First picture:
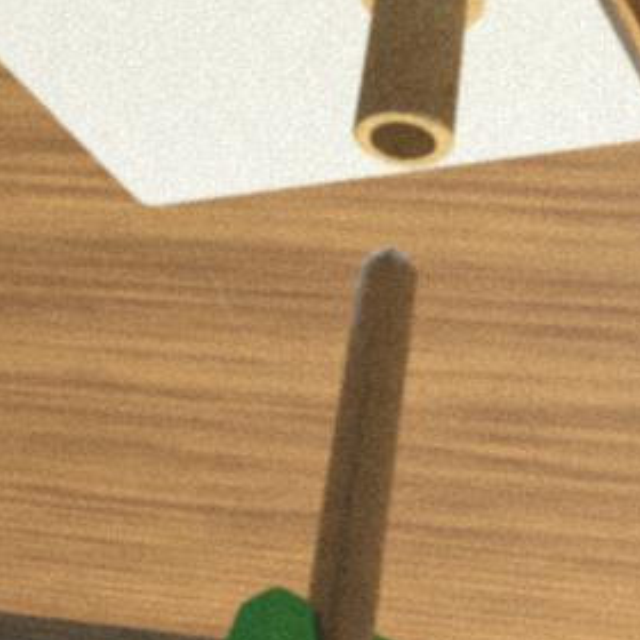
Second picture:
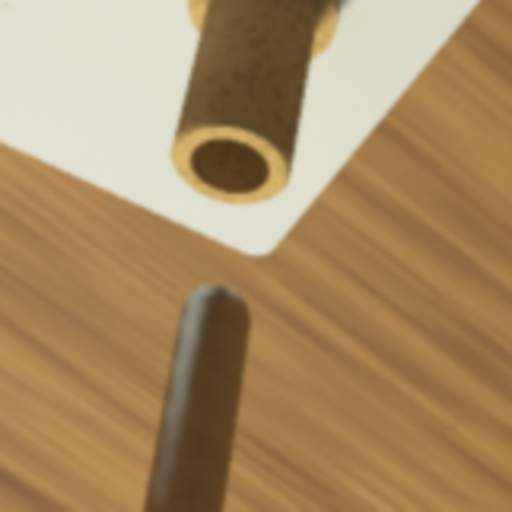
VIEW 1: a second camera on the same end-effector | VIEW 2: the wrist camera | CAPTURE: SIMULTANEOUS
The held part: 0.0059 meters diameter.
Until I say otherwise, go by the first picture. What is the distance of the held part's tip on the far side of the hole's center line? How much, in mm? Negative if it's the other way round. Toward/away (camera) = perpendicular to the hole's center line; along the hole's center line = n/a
-1.6

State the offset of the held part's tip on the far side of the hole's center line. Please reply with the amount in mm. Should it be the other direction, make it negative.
-1.6

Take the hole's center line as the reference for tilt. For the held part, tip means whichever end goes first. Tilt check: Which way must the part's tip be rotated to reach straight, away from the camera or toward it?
The tip must be rotated 2.5° toward the camera.
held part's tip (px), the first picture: (391, 253)
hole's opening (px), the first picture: (402, 141)
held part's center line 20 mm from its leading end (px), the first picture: (363, 450)
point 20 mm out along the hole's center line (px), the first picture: (379, 314)
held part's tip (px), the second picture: (219, 293)
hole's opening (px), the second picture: (229, 166)
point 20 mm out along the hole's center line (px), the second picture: (190, 354)
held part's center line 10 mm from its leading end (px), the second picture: (202, 396)
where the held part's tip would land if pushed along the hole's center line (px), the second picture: (246, 164)
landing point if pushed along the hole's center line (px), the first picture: (407, 133)
